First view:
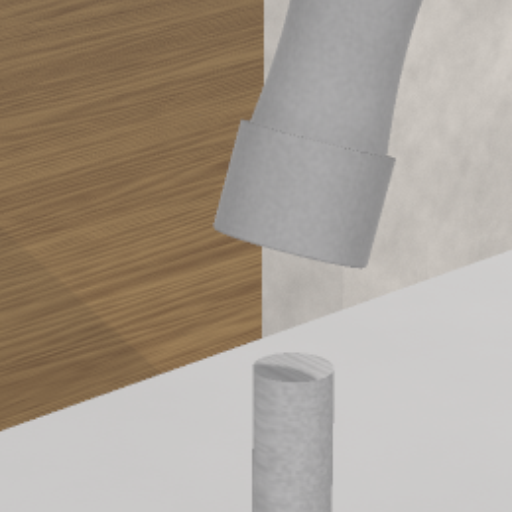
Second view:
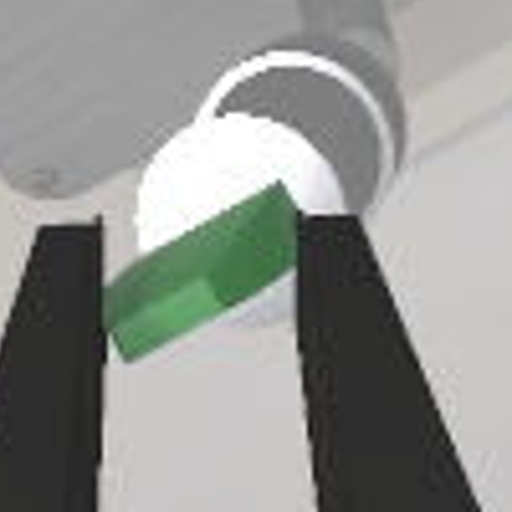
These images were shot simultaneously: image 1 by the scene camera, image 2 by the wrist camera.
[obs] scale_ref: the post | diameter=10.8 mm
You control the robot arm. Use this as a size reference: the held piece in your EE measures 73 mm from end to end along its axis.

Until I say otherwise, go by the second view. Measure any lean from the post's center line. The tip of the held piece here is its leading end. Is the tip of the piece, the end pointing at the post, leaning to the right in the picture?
Yes
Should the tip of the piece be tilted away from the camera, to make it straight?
No
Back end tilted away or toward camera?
toward
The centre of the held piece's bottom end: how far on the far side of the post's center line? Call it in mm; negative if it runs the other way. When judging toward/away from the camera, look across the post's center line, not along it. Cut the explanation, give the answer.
-1.3
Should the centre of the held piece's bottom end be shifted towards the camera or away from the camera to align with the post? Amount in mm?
1.3 mm away
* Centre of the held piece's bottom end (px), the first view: (289, 247)
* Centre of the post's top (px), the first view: (293, 367)
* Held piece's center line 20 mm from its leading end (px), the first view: (327, 104)
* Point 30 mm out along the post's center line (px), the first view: (295, 154)
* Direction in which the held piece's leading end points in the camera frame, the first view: [-0.24, 0.97, 0.10]
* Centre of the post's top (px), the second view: (355, 70)
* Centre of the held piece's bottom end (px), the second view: (312, 127)
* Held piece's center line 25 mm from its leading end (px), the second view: (276, 175)
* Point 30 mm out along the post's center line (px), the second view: (385, 193)
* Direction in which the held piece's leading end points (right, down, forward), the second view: [0.17, -0.01, 0.98]
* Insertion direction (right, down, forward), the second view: [-0.05, -0.28, 0.96]
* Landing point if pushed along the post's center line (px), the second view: (302, 71)
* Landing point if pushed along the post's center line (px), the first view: (288, 350)
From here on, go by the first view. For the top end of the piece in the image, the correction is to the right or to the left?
left
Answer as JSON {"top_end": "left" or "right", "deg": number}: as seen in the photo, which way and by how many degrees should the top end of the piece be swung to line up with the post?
{"top_end": "left", "deg": 14}
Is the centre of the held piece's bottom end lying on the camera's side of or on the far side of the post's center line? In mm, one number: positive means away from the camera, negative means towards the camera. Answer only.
6.3
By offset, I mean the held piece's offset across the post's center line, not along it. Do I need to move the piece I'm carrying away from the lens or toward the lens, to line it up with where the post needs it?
I need to move it toward the lens.
